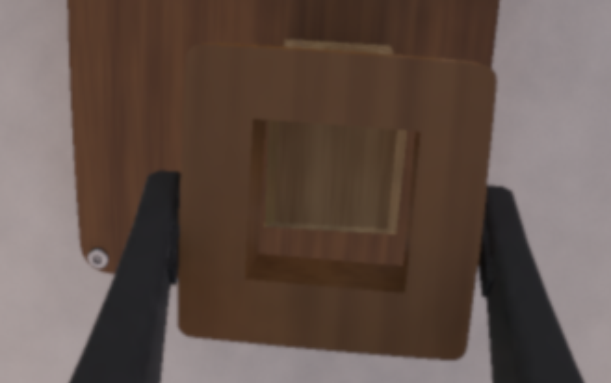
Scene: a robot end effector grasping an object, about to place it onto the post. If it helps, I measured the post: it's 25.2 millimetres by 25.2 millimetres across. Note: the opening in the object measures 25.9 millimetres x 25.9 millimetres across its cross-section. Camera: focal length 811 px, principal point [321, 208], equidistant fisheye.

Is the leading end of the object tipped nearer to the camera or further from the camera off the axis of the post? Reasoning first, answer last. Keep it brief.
If it were straight, the object would be seen about 23° from end-on
It's seen about 11° from end-on
Its rear end leans 23 - 11 = 12° nearer to the camera, so its leading end points further from the camera
Final answer: Further
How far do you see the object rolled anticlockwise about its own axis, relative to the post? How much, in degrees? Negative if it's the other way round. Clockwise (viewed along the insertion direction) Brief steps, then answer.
Across its leading end, its midline runs from [201, 177] to [472, 199]
Matched to the post, that would run from [201, 177] to [472, 199]
So it's rolled about 0°
Final answer: 0
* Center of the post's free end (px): [335, 173]
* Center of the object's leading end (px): [335, 188]
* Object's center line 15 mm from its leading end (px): [330, 206]
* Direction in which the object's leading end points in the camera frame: [0.07, -0.21, 0.98]
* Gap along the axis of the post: 6.7 mm
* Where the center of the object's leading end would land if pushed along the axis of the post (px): [335, 174]
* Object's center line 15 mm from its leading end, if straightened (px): [336, 225]
